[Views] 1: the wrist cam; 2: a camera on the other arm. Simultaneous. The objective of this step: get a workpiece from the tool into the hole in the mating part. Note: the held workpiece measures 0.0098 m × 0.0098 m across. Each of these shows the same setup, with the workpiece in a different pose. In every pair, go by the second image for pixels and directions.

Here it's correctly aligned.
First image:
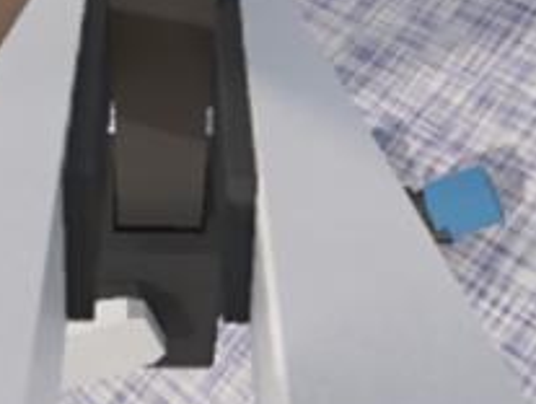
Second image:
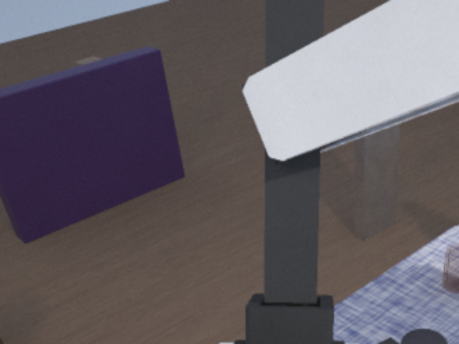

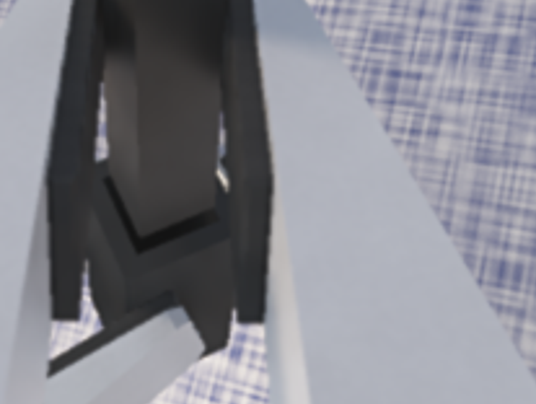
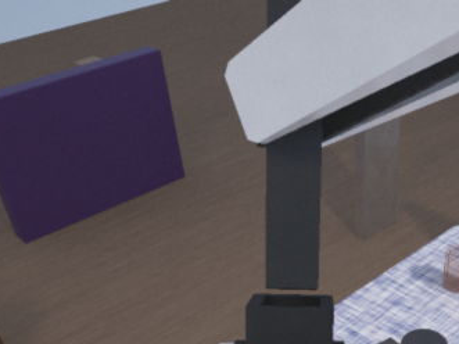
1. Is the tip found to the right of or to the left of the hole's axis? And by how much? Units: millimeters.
right, 0.2 mm
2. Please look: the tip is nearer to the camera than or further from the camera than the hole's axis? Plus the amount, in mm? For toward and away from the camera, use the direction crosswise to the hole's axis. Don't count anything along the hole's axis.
nearer, 0.1 mm
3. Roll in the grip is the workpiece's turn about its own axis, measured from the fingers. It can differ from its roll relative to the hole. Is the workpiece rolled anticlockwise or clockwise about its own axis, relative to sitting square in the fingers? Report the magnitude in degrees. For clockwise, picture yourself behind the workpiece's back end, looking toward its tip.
anticlockwise, 25°
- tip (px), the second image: (292, 286)
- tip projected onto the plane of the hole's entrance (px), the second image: (292, 301)
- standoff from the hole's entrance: 2.9 mm

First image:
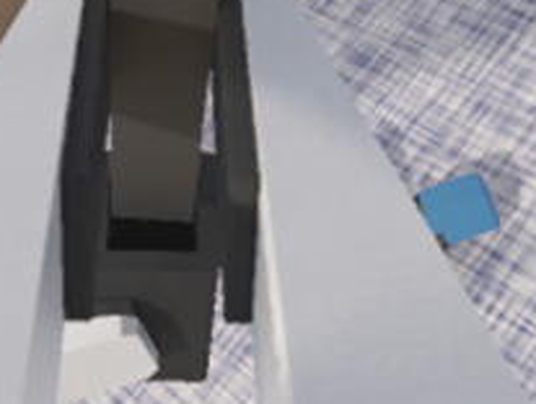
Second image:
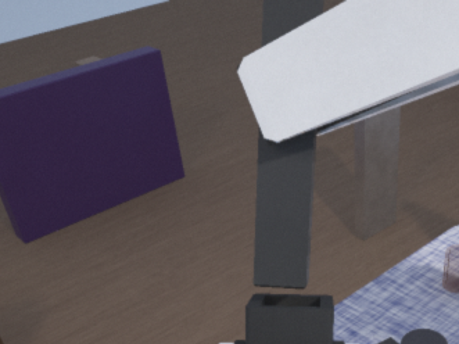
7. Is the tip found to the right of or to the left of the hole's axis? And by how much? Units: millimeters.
left, 1.9 mm
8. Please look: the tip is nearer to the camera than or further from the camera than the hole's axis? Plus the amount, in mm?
further, 0.1 mm
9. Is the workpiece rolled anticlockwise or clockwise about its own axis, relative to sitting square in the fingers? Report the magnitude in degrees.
clockwise, 2°
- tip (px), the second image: (281, 284)
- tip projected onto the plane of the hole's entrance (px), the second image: (281, 300)
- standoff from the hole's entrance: 3.1 mm

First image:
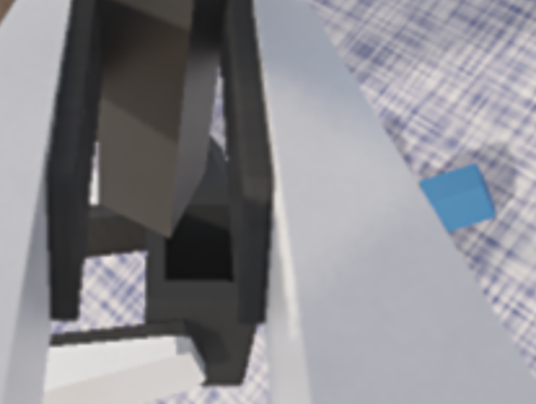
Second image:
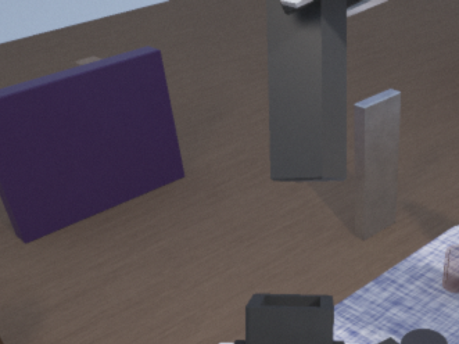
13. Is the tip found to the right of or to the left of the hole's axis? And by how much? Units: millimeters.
right, 2.8 mm
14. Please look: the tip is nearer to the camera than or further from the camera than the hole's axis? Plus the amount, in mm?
nearer, 7.7 mm
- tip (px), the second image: (309, 181)
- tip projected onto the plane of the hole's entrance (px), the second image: (306, 308)
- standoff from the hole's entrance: 22.6 mm
